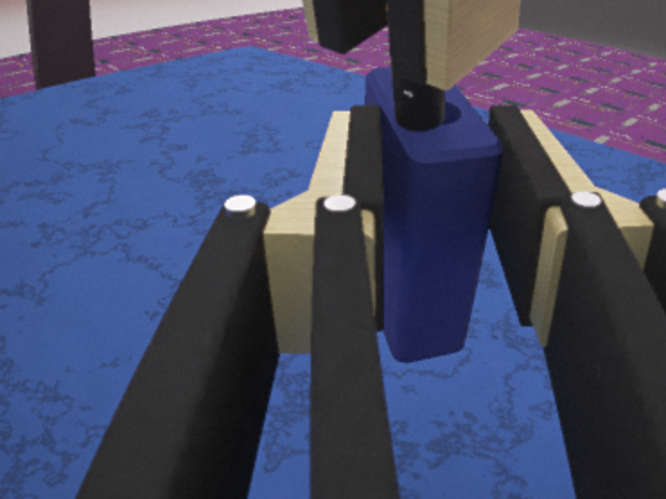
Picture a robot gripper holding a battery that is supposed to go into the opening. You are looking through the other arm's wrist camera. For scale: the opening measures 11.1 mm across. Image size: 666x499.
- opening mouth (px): x=436, y=111
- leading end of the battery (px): x=420, y=117
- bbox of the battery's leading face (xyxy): [396, 102, 444, 132]
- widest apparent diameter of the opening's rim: 51 px
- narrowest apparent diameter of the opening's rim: 25 px
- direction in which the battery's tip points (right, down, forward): [0.05, 0.74, 0.67]
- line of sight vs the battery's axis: 52°
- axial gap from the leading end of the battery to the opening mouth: 1.0 mm
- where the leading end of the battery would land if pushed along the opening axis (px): x=419, y=121
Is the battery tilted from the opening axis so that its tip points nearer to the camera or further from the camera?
further
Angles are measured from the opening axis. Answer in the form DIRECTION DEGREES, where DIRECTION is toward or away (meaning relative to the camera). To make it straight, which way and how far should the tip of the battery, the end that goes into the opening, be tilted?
toward 9
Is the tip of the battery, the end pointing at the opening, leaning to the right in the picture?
Yes
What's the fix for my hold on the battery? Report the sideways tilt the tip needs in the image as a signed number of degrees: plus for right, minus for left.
-6°
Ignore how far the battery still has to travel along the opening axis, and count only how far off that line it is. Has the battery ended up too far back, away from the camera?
No
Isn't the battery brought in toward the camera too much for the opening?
Yes
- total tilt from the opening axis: 11°
